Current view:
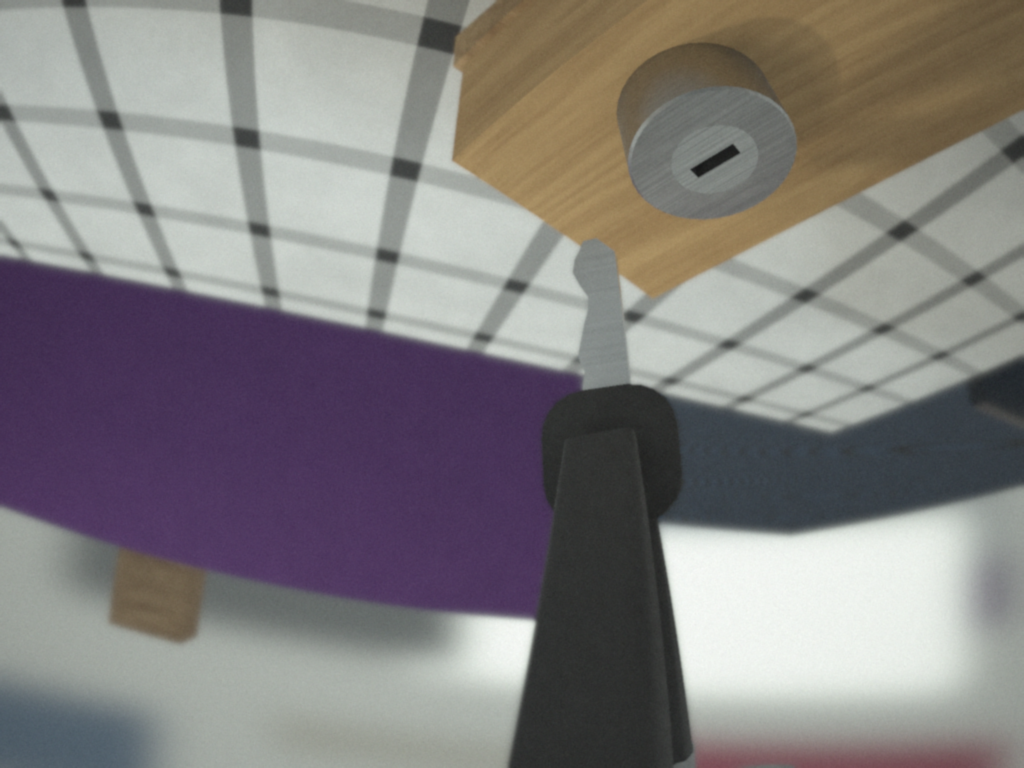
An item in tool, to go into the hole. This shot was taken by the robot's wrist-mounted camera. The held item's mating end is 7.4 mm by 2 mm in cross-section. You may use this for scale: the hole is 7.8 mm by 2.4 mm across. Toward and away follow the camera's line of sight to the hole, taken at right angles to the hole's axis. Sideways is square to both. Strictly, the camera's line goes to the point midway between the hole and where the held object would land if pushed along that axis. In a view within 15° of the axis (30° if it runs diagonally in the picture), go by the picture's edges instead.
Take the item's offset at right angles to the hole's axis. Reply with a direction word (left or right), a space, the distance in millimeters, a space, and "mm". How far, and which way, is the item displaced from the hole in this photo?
left 21.6 mm
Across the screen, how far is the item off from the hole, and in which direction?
21.6 mm to the left
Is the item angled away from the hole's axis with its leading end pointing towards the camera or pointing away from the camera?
Towards
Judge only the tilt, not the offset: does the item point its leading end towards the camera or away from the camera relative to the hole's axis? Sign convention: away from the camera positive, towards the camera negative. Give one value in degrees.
-10
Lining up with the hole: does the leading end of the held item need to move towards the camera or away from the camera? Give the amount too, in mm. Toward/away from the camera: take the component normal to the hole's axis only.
Towards, 10.4 mm
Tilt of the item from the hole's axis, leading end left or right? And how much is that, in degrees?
Right, 2°
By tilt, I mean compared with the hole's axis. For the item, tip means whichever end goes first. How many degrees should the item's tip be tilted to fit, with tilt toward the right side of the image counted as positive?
-2°
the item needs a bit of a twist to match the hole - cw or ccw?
ccw
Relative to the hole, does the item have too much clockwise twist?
Yes.
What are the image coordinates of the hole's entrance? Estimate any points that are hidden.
(715, 160)
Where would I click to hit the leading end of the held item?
(591, 242)
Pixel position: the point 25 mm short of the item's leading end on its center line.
(606, 391)
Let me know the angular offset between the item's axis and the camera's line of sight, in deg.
59°
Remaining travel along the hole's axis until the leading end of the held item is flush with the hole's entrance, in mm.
2.0 mm
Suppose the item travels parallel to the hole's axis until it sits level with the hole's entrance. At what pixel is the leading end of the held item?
(590, 233)
